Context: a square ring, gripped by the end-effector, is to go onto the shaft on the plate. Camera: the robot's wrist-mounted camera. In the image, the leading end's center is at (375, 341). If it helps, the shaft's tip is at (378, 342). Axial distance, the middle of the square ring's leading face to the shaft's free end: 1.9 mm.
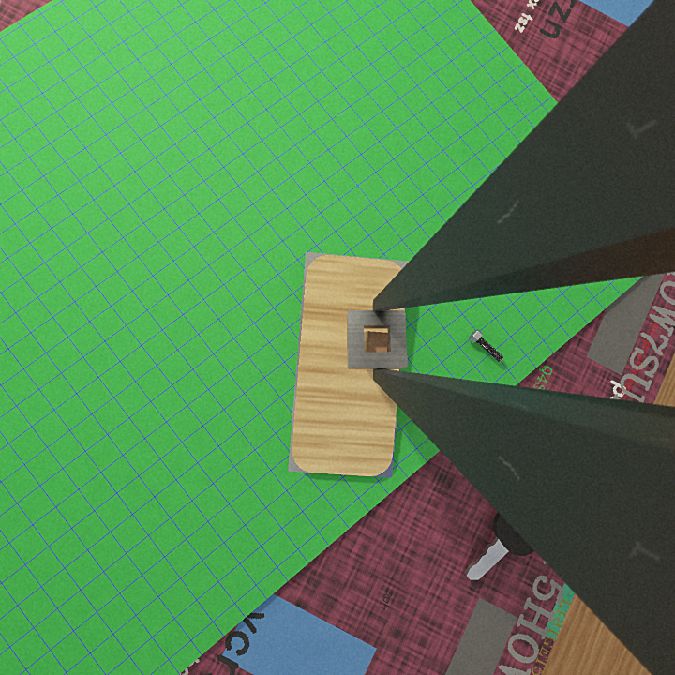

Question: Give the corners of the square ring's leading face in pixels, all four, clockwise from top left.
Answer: (346, 313), (402, 313), (404, 369), (347, 369)

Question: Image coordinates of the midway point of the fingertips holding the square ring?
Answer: (377, 339)

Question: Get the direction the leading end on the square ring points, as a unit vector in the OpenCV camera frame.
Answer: [-0.05, 0.19, 0.98]

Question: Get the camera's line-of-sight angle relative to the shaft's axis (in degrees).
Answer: 9

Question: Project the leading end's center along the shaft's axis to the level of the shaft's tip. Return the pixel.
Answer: (374, 341)

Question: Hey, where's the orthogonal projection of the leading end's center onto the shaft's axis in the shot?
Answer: (379, 342)

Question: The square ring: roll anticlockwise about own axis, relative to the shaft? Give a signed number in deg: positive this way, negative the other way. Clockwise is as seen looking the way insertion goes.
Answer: 5

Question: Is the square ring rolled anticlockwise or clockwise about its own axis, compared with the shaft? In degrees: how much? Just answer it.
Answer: 5° anticlockwise

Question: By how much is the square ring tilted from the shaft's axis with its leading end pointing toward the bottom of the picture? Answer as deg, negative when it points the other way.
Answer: 10

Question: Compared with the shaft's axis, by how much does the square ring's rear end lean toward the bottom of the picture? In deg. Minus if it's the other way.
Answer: -10

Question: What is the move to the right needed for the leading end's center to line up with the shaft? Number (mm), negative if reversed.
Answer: 1

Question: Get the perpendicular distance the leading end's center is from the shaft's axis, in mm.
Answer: 1
